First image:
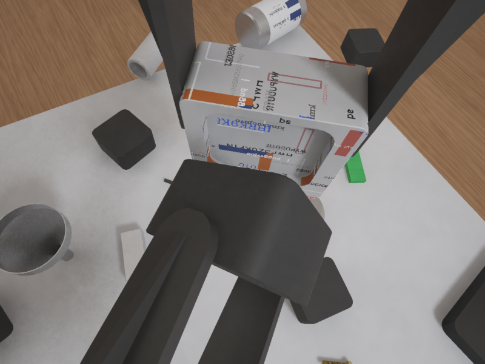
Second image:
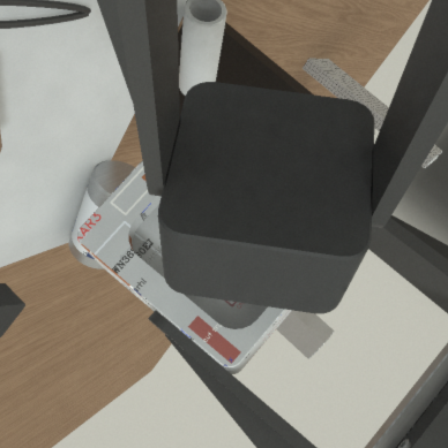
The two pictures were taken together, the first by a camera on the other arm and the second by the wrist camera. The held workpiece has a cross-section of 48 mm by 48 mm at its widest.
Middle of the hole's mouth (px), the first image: (262, 156)
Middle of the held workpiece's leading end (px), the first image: (259, 196)
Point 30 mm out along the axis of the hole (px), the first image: (252, 219)
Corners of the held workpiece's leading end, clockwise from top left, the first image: (179, 157), (291, 175), (334, 234), (240, 209)
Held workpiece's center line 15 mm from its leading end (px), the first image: (243, 233)
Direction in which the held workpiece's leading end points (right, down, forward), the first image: [0.40, -0.87, 0.29]
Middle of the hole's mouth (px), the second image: (229, 228)
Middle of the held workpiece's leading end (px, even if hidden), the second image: (259, 229)
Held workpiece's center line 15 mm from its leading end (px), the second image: (265, 197)
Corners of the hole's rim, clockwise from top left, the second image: (220, 126), (343, 218), (239, 340), (117, 238)
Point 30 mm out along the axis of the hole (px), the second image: (226, 193)
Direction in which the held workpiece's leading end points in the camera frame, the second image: [-0.03, 0.45, 0.89]
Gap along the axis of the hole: 25.0 mm
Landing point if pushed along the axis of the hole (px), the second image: (257, 254)
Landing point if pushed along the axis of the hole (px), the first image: (267, 141)

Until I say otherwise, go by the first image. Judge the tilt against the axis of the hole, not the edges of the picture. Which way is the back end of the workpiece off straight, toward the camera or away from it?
Away from the camera, by 5.3°.

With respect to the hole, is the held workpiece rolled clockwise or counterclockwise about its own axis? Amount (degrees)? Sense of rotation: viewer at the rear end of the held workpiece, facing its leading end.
32.3° counterclockwise

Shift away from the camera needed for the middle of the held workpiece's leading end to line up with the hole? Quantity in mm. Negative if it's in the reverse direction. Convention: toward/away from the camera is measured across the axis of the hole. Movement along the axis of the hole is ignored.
12.8

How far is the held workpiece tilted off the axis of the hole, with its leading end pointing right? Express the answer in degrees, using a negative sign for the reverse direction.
14.1

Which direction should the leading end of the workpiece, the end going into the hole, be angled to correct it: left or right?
left

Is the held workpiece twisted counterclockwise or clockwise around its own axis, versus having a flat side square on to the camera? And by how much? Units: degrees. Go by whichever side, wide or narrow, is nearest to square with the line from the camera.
34.9° counterclockwise

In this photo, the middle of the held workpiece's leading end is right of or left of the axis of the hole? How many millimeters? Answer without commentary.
1.2 mm right

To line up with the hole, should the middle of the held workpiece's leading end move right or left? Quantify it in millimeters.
1.2 mm left

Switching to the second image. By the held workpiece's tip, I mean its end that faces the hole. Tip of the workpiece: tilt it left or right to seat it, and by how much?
Right by 4.8°
